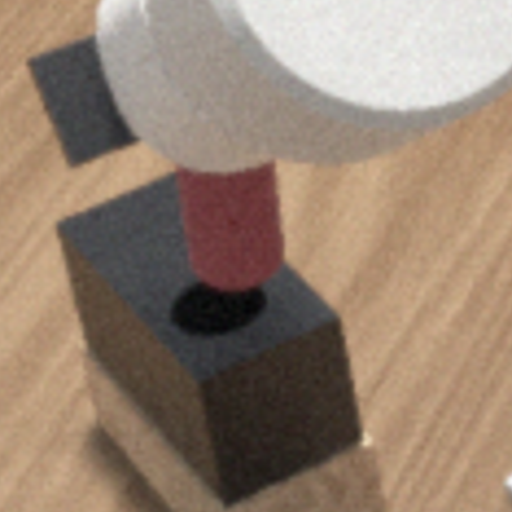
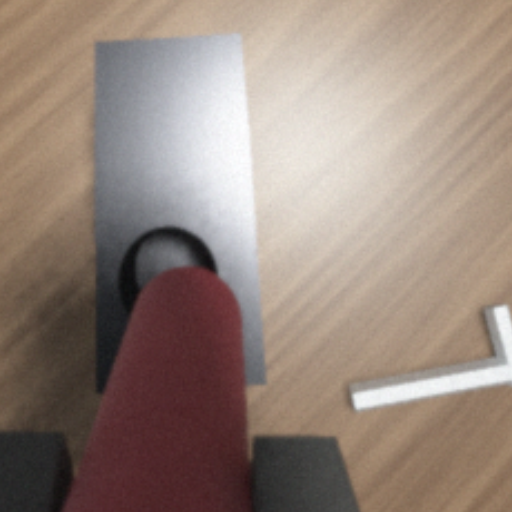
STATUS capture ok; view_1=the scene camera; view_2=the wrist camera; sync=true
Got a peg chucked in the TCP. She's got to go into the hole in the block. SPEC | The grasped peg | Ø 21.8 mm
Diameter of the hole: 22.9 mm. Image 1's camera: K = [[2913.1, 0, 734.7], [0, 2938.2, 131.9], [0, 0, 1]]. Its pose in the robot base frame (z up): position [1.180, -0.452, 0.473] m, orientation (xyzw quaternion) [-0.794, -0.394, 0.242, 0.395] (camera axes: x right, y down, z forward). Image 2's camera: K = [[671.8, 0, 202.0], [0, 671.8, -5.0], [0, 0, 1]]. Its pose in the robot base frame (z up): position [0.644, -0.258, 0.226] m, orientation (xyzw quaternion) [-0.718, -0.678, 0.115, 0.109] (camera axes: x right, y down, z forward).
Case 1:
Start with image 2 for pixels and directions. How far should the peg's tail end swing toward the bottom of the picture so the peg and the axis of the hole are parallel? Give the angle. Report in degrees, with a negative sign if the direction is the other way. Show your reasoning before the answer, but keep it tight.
Tip at [187, 322]
50 mm back along its center line: [163, 489]
If it were straight, that would be at [172, 380]
The difference has a component of 112.7 px toward the bottom of the picture
At about 9.14 px/mm, that's 112.7 / 9.14 = 12.3 mm
Its tail end leans asin(12.3 / 50) = 14° that way, so its tip points toward the top of the picture
Answer: -14
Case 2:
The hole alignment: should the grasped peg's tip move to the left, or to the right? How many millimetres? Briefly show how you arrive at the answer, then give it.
Tip at [187, 322], hole at [168, 279]
Gap along the axis ≈ 17.1 mm
Pushed straight in, it lands at [190, 310]
Its miss has a component of 22.6 px to the right
Scale that way ≈ 4.45 px/mm
Offset = 22.6 / 4.45 = 5.1 mm
Answer: left, 5.1 mm
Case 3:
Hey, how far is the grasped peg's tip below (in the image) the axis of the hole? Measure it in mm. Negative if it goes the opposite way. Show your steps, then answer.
Tip at [187, 322], hole at [168, 279]
Gap along the axis ≈ 17.1 mm
Pushed straight in, it lands at [190, 310]
Its miss has a component of 31.4 px toward the bottom of the picture
Scale that way ≈ 4.86 px/mm
Offset = 31.4 / 4.86 = 6.5 mm
Answer: 6.5
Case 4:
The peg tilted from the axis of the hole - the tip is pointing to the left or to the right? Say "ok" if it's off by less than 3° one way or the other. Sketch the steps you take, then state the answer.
Tip at [187, 322]
50 mm back along its center line: [163, 489]
If it were straight, that would be at [172, 380]
The difference has a component of 8.2 px to the left
At about 7.91 px/mm, that's 8.2 / 7.91 = 1.0 mm
Its tail end leans asin(1.0 / 50) = 1° that way, so its tip points to the right
Answer: ok
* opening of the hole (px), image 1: [218, 305]
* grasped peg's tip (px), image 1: [237, 252]
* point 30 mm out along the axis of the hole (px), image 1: [195, 201]
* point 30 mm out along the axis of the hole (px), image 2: [157, 293]
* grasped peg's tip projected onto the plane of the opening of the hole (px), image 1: [249, 311]
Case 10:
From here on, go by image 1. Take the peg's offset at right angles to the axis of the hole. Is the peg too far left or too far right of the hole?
right
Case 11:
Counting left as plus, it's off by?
-6.7 mm
